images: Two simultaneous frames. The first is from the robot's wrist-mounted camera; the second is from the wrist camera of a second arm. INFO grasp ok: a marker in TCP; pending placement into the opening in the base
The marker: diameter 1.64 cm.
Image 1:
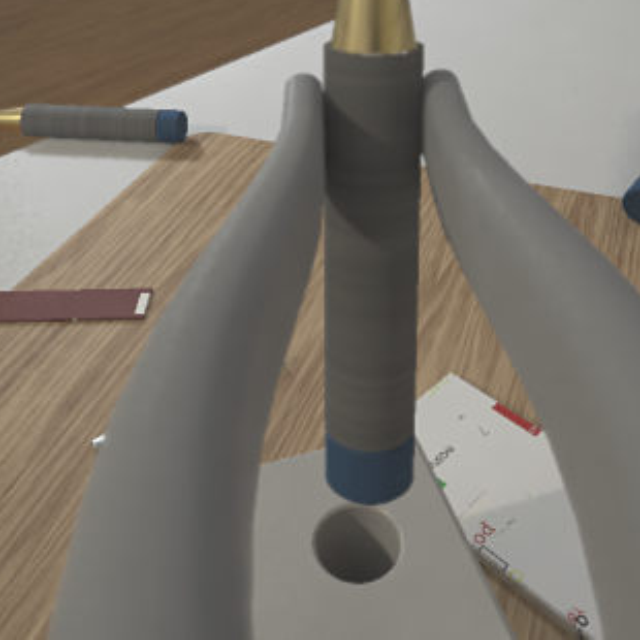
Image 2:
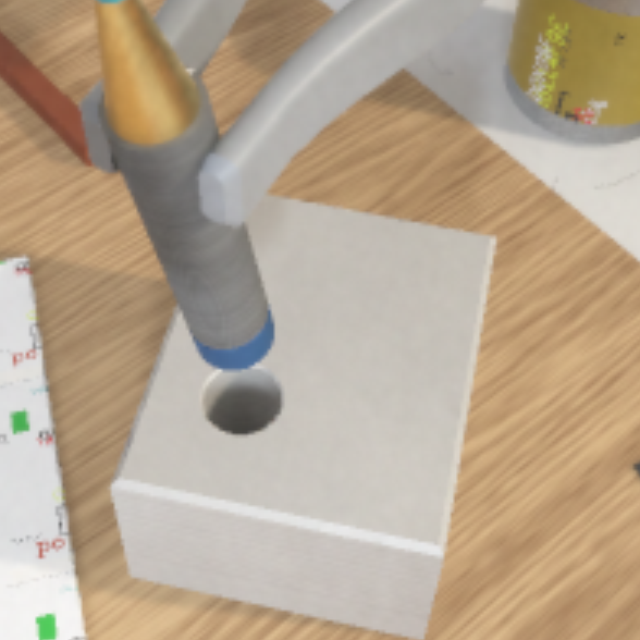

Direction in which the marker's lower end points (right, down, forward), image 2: [0.06, 0.52, 0.85]
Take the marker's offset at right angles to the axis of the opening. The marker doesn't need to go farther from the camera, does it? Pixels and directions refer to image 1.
Yes, it does.
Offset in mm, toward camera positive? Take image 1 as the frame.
2.1 mm
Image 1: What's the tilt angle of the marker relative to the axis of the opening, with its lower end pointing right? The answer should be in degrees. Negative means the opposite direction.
-1
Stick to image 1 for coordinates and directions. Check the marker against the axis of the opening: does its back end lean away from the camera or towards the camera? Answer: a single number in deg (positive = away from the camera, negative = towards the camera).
11
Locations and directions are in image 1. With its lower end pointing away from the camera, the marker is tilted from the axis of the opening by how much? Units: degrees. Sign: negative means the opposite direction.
-11
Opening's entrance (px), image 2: [242, 398]
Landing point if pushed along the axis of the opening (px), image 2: [238, 386]
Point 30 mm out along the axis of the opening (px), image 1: [355, 427]
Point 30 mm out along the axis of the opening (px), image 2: [238, 319]
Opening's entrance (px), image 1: [358, 541]
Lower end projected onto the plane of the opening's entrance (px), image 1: [370, 550]
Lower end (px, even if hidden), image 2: [235, 335]
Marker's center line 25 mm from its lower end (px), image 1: [370, 355]
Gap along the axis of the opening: 19.7 mm
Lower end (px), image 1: [369, 477]
